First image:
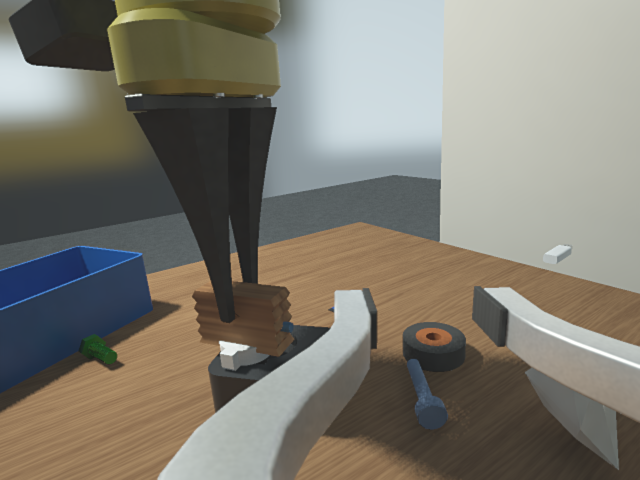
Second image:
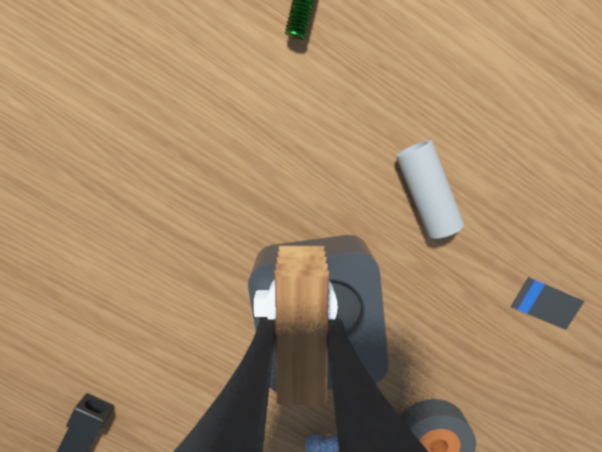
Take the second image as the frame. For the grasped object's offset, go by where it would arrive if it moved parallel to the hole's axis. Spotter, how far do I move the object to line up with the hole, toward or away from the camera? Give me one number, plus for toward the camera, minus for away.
-8.9 mm
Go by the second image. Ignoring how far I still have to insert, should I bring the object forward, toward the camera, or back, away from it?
I should bring it back.
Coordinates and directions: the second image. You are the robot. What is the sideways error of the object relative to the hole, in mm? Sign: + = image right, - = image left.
-12.1 mm
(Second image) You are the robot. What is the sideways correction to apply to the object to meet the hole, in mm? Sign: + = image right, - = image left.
+12.1 mm
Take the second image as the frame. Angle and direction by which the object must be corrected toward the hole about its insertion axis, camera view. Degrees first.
8° counterclockwise
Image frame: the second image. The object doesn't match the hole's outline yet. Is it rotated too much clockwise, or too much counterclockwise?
It's rotated too much clockwise.
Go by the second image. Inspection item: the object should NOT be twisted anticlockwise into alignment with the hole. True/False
False
